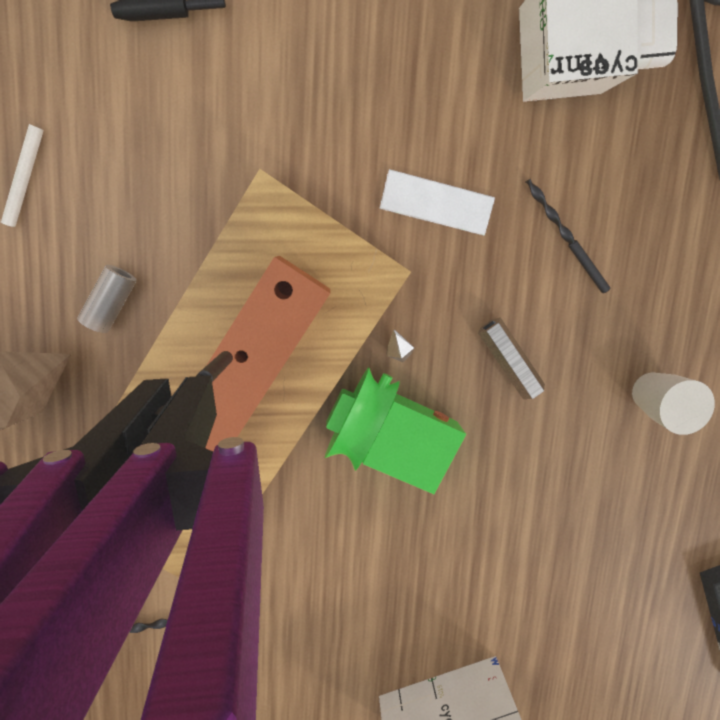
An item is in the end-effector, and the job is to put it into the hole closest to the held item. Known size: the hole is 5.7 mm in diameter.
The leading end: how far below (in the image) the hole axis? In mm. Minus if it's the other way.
-6.0
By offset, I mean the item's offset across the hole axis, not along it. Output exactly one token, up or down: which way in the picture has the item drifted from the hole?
up
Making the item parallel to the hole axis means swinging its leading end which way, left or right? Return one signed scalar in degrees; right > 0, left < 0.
-1
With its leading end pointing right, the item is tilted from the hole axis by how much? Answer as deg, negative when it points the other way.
1
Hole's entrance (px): (241, 356)
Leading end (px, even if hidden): (226, 357)
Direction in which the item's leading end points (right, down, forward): [-0.04, -0.20, 0.98]
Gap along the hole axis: 29.4 mm
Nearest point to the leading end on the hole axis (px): (228, 372)
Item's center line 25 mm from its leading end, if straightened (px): (211, 373)
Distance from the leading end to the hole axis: 6.0 mm
